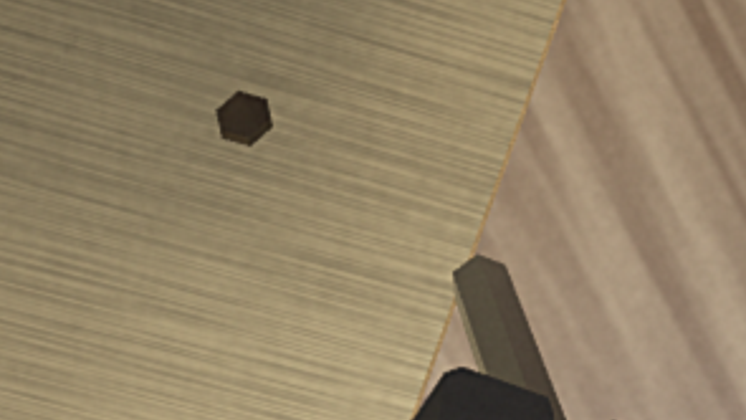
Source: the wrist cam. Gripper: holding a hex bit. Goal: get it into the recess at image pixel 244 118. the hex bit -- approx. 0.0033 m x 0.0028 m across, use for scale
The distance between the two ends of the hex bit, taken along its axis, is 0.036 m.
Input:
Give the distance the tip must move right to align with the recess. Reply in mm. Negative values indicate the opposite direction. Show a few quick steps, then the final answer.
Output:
Tip at (479, 281), recess at (244, 118)
Gap along the axis ≈ 22.5 mm
Pushed straight in, it lands at (420, 146)
Its miss has a component of 156.6 px right
Scale that way ≈ 16.82 px/mm
Offset = 156.6 / 16.82 = 9.3 mm
Answer: -9.3
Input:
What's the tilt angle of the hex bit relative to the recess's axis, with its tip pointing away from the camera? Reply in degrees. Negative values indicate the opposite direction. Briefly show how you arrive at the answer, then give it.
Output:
Tip at (479, 281)
10 mm back along its center line: (506, 354)
If it were straight, that would be at (512, 355)
The difference has a component of 2.6 px towards the camera
At about 18.74 px/mm, that's 2.6 / 18.74 = 0.1 mm
Its rear end leans asin(0.1 / 10) = 1° that way, so its tip points away from the camera
Answer: 1
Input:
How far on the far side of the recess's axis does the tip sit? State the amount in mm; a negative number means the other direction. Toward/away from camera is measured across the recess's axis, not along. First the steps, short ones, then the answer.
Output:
Tip at (479, 281), recess at (244, 118)
Gap along the axis ≈ 22.5 mm
Pushed straight in, it lands at (420, 146)
Its miss has a component of 84.7 px away from the camera
Scale that way ≈ 15.85 px/mm
Offset = 84.7 / 15.85 = 5.3 mm
Answer: 5.3
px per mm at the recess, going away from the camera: 16.0
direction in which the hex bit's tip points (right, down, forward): [-0.14, -0.25, 0.96]
